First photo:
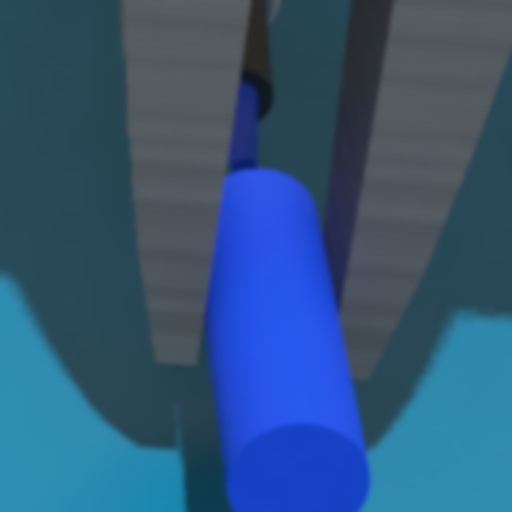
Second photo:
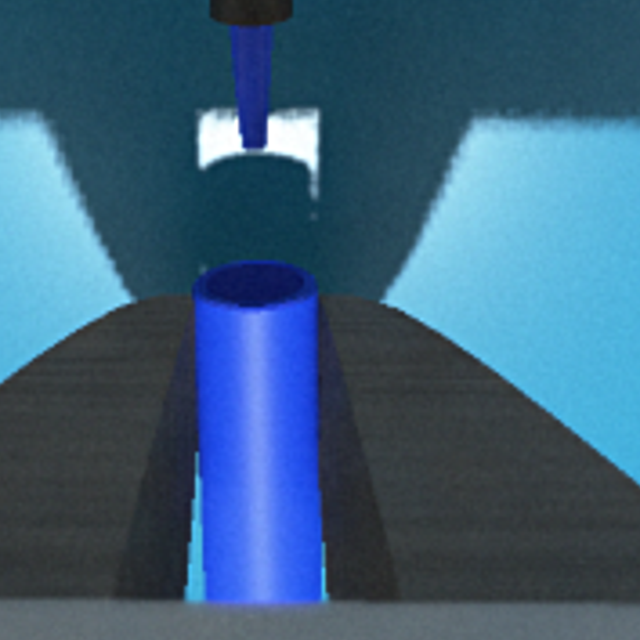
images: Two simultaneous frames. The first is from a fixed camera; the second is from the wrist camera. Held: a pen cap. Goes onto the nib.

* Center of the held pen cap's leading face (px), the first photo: (254, 222)
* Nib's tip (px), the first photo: (244, 168)
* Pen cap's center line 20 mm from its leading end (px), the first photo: (275, 345)
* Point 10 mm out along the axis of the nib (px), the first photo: (251, 234)
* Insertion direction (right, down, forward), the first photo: [0.10, -0.59, 0.80]
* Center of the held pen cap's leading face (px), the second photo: (254, 282)
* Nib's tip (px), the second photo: (253, 145)
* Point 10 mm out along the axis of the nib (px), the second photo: (255, 256)
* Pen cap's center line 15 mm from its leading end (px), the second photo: (259, 446)
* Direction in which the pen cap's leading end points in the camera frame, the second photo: [-0.03, -0.97, -0.23]
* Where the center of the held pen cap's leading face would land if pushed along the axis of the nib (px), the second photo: (252, 156)
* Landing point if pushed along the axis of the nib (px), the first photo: (246, 147)
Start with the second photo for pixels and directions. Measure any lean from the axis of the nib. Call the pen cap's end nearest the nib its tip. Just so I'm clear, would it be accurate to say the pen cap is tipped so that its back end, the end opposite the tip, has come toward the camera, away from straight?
Yes
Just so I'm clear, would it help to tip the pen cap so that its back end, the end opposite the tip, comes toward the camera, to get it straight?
No
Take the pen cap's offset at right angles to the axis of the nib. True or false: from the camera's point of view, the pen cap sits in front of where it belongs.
True
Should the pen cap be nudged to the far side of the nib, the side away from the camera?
Yes
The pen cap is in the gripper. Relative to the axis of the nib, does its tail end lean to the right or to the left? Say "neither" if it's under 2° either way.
neither
